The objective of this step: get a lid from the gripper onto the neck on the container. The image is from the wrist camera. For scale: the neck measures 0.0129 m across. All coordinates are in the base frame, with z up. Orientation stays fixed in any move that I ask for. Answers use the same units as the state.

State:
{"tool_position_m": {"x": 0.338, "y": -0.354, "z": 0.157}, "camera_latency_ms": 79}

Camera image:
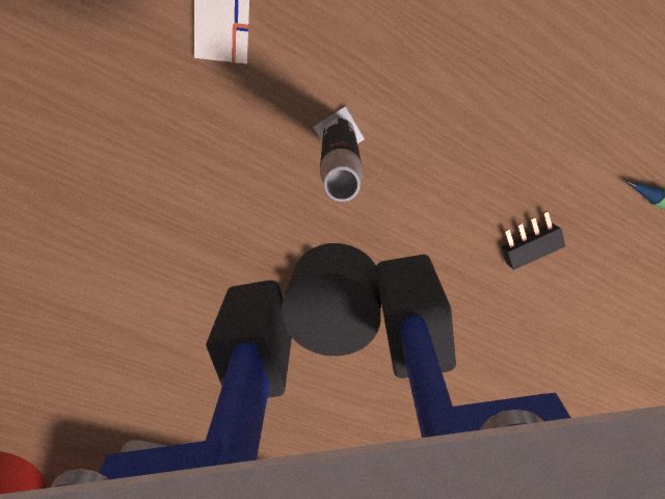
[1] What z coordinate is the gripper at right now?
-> 0.157
